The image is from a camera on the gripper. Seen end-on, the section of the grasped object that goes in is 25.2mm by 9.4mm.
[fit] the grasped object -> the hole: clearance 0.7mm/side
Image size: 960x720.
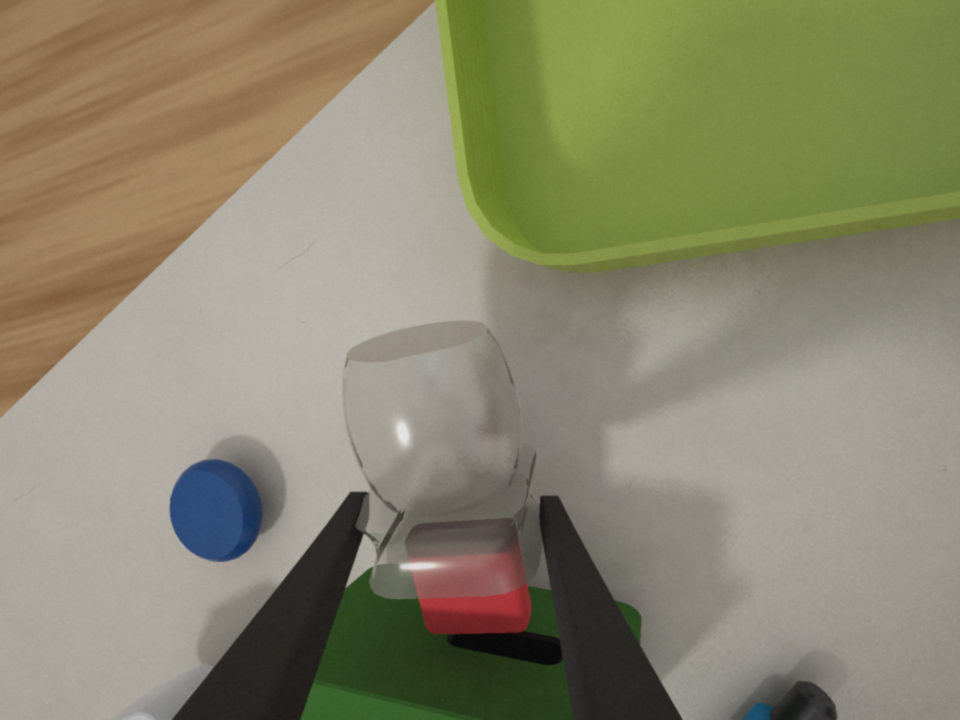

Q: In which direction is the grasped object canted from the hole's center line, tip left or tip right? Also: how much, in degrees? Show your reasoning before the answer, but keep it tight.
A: Tip at [479, 620]
50 mm back along its center line: [436, 429]
If it were straight, that would be at [484, 413]
The difference has a component of 45.1 px left
At about 4.46 px/mm, that's 45.1 / 4.46 = 10.1 mm
Its tail end leans asin(10.1 / 50) = 12° that way, so its tip points right
=> Right, 12 degrees
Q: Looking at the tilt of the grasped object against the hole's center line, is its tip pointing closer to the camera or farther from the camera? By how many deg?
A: Farther, 11 degrees
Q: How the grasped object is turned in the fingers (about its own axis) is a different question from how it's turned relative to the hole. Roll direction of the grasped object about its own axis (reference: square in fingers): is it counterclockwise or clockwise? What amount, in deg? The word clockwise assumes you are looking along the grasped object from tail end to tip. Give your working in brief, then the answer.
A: Across its tip, its midline runs from [431, 621] to [528, 618]
Square in the fingers, that would run from [430, 627] to [528, 612]
So it's rolled about 11° clockwise
=> Clockwise, 11 degrees
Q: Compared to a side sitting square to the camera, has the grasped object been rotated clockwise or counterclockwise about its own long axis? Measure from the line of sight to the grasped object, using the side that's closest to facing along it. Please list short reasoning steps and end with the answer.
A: Across its tip, its midline runs from [431, 621] to [528, 618]
Square to the camera, that would run from [430, 632] to [527, 607]
So it's rolled about 19° clockwise
=> Clockwise
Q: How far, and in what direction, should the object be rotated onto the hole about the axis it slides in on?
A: 6 degrees clockwise
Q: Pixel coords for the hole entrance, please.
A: [506, 641]
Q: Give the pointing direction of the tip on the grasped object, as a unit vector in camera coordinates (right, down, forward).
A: [0.19, 0.94, 0.28]
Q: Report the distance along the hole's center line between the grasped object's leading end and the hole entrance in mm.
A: 5.8 mm
